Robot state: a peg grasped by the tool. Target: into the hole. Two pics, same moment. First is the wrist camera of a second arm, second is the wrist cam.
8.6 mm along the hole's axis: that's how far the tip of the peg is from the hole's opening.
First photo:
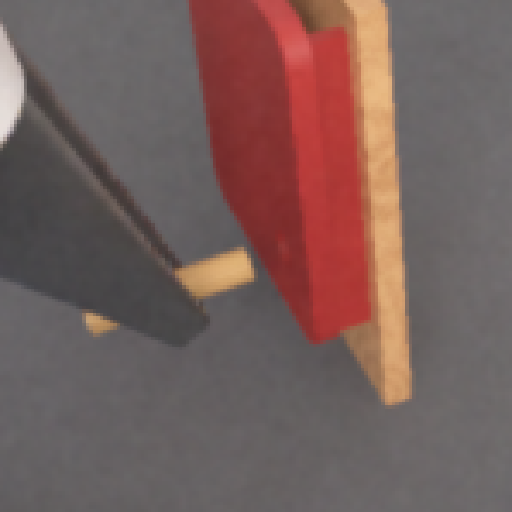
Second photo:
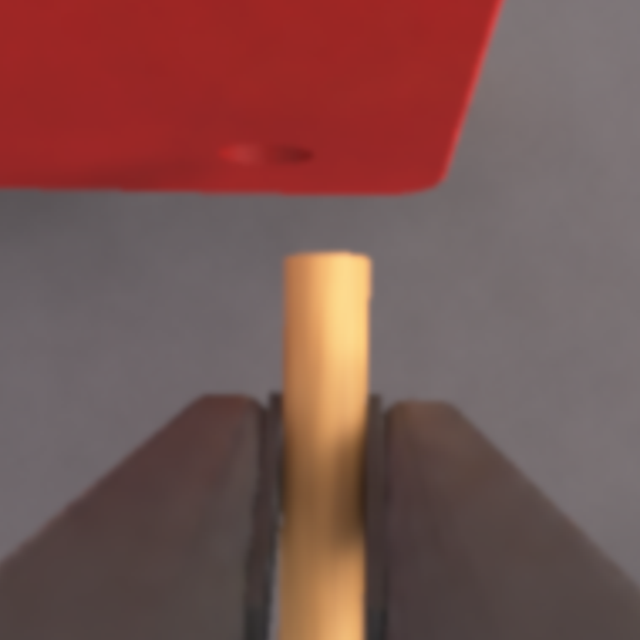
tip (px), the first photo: [247, 264]
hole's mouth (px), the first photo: [283, 248]
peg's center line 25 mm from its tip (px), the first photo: [113, 309]
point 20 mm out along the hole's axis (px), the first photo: [181, 280]
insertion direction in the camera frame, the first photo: [0.89, -0.28, 0.36]
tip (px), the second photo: [326, 259]
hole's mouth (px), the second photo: [265, 154]
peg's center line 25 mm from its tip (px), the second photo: [321, 587]
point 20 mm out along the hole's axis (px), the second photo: [258, 410]
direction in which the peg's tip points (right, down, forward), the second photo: [0.02, -1.00, 0.00]
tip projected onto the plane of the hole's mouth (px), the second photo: [329, 146]
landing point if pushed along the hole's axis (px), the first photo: [291, 250]
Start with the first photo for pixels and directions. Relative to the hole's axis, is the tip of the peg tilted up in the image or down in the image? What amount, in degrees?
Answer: up, 1 deg
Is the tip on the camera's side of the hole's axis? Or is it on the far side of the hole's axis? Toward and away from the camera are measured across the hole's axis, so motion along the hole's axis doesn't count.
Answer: camera's side
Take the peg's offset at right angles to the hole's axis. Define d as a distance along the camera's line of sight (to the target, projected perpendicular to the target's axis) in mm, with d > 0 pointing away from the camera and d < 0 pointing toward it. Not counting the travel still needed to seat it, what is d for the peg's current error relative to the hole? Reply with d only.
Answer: -5.9
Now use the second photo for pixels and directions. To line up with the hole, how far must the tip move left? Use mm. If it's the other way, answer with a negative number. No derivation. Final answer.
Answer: +4.9
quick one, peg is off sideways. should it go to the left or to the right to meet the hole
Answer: to the left
